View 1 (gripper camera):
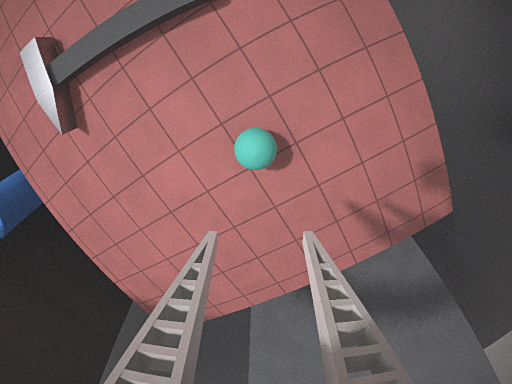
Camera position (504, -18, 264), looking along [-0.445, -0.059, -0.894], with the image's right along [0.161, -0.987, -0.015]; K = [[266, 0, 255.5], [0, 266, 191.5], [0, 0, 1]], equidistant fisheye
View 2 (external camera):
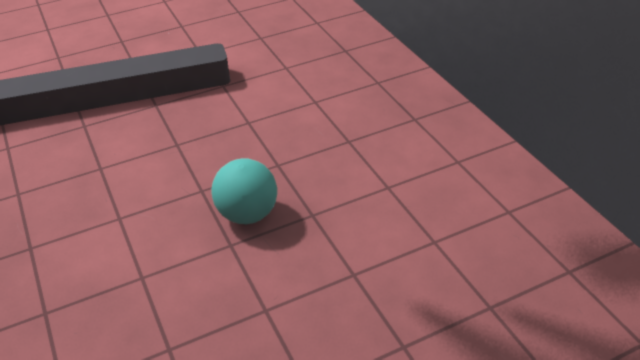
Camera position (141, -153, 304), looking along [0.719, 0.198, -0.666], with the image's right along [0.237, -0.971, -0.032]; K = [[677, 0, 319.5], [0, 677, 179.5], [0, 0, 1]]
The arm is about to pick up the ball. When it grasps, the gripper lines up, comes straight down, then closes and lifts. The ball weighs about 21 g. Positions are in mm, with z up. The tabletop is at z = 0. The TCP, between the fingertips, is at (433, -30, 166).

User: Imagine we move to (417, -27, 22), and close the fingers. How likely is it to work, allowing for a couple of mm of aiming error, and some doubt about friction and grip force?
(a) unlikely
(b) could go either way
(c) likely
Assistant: b

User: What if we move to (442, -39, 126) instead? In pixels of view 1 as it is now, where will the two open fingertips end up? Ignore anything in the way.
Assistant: (244, 183) and (312, 183)

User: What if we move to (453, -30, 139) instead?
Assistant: (228, 173) and (305, 173)

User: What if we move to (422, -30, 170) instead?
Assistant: (214, 259) and (298, 260)

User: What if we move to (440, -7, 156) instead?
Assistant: (175, 205) and (256, 205)

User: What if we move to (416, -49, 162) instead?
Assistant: (254, 263) and (329, 262)

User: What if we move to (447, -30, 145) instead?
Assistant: (226, 188) and (304, 188)

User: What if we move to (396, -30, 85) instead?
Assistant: (227, 213) and (277, 213)

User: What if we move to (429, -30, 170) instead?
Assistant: (216, 247) and (302, 247)
